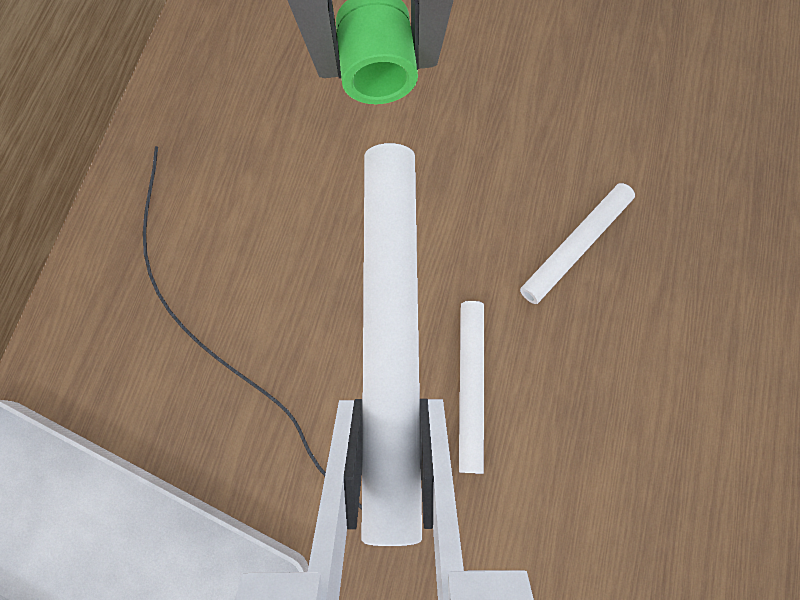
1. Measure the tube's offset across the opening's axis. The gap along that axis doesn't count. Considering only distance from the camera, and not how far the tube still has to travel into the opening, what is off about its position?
It is too far from the camera
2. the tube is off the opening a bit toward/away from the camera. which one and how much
away, 14.9 mm
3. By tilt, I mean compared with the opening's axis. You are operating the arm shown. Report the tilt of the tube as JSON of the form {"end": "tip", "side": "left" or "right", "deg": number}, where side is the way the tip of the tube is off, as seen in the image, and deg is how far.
{"end": "tip", "side": "right", "deg": 6}
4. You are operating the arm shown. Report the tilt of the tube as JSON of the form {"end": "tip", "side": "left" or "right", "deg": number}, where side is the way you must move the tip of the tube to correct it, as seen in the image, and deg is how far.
{"end": "tip", "side": "left", "deg": 6}
